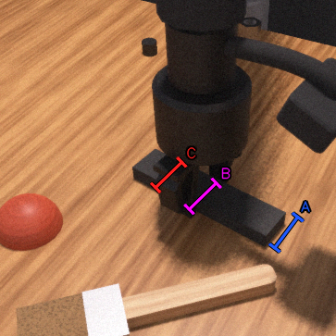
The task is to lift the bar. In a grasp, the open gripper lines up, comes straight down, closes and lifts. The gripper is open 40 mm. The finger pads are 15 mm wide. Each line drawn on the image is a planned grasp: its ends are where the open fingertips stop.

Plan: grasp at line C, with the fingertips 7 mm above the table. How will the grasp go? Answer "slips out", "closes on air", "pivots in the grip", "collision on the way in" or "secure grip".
secure grip
